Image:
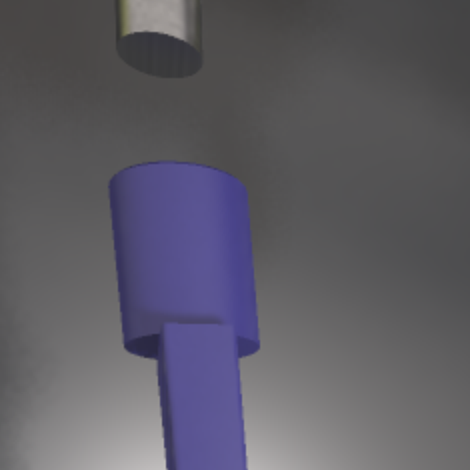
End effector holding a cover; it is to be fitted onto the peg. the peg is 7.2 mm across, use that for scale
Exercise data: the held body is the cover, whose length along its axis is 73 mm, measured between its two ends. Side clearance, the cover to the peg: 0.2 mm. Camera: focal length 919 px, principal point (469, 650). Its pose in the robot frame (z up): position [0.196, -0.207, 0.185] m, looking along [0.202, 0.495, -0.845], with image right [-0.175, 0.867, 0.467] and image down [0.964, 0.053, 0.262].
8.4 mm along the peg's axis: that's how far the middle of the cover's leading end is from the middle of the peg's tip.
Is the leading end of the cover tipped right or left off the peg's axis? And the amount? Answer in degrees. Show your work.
Leading end at (179, 188)
20 mm back along its center line: (198, 401)
If it were straight, that would be at (183, 401)
The difference has a component of 14.4 px right
At about 10.73 px/mm, that's 14.4 / 10.73 = 1.3 mm
Its back end leans asin(1.3 / 20) = 4° that way, so its leading end points left
So: 4° left
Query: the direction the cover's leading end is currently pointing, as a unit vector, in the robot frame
[-0.97, -0.16, -0.20]
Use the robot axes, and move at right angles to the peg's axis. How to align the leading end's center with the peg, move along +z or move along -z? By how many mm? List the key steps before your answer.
Move right ≈ -1.4 mm, along [-0.13, 0.97, 0.19]
Move to the far side ≈ -6.6 mm, along [0.18, 0.21, -0.96]
z: -1.4 × 0.19 + -6.6 × -0.96 = 6.1 mm
So: 6.1 mm +z
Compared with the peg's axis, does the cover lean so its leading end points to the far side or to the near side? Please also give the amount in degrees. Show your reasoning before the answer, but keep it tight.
If it were straight, the cover would be seen about 68° from end-on
It's seen about 69° from end-on
Its back end leans 69 - 68 = 1° to the far side, so its leading end points to the near side
So: 1° to the near side
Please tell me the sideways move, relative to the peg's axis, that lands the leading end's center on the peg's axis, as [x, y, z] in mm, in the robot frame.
[-1.0, -2.7, 6.1]
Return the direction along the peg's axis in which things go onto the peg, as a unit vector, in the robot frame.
[-0.98, -0.09, -0.20]
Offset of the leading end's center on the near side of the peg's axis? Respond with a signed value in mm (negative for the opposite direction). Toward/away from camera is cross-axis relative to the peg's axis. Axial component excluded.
-6.6
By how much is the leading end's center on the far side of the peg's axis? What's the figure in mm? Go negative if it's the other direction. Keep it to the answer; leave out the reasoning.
+6.6
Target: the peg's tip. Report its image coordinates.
(160, 55)
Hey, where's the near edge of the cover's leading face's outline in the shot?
(179, 160)
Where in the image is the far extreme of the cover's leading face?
(179, 212)
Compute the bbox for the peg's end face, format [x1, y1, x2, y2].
[116, 31, 202, 78]
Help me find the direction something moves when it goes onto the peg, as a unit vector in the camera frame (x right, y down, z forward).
[0.00, -1.00, -0.07]
